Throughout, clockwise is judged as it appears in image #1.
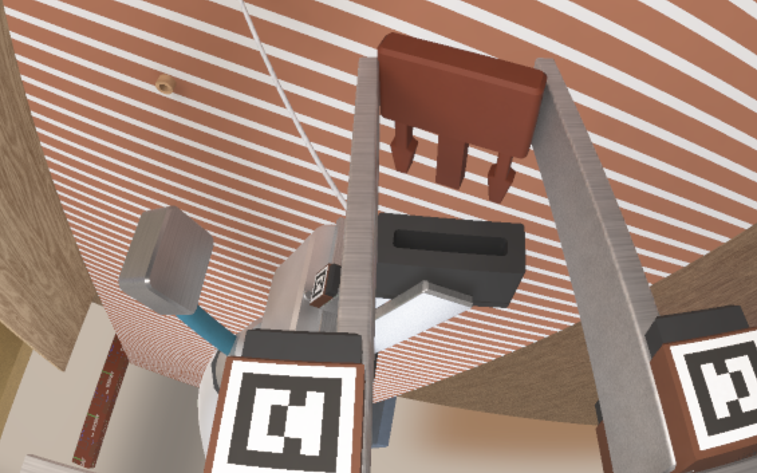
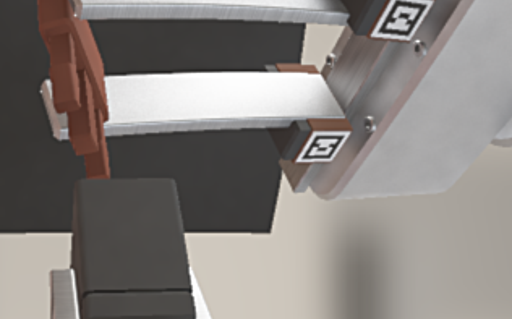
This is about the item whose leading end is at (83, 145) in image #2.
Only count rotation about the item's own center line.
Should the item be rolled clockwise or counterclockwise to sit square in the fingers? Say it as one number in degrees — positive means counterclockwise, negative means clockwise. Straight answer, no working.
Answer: 24
